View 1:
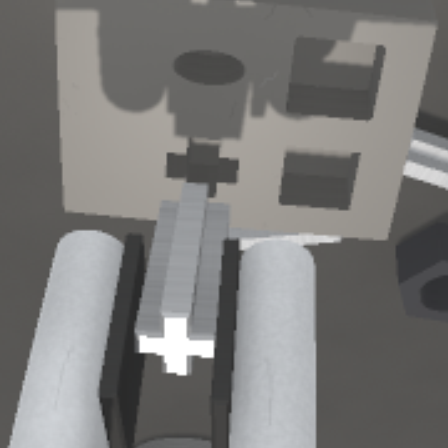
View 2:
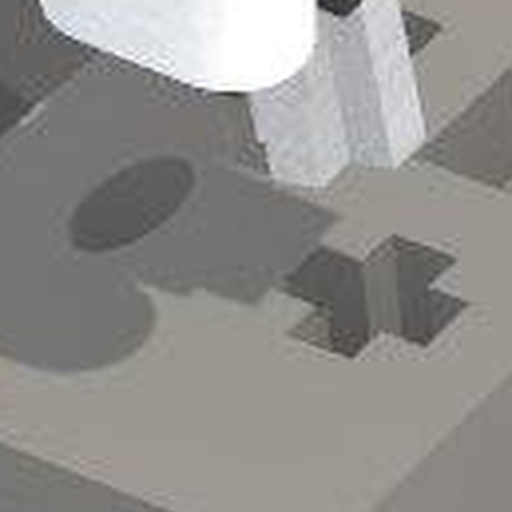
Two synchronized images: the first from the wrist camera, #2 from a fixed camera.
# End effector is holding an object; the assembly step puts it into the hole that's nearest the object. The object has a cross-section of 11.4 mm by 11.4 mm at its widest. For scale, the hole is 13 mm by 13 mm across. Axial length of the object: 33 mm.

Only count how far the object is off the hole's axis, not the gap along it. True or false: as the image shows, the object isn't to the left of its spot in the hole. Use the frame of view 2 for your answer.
False
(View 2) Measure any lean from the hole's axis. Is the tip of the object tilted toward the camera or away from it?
toward
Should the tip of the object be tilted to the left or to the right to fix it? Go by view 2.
The tip should be tilted to the left.
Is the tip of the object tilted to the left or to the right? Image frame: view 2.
The tip is tilted to the right.
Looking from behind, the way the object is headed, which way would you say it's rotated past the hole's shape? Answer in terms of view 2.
Counterclockwise.
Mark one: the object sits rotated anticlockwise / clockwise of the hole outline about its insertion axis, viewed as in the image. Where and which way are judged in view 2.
anticlockwise
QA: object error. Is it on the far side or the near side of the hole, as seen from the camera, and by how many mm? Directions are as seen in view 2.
Far side, 0.7 mm
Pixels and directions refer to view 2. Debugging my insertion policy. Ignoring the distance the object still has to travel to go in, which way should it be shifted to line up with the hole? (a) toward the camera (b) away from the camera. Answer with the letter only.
a
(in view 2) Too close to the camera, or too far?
Too far.
